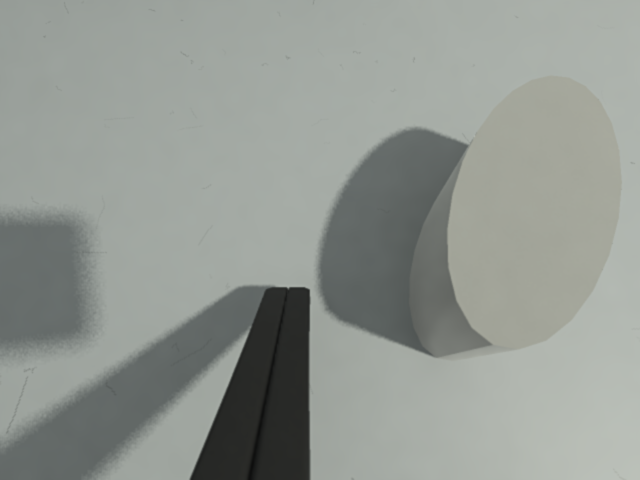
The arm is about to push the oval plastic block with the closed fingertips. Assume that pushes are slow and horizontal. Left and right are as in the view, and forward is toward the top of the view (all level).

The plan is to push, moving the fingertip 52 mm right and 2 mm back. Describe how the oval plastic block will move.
It slides, and turns counterclockwise by about 20° (seen from above).

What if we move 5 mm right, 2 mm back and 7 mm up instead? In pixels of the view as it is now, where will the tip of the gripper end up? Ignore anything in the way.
(306, 293)

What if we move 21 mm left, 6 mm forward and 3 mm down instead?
(218, 276)

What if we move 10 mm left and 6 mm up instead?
(248, 286)
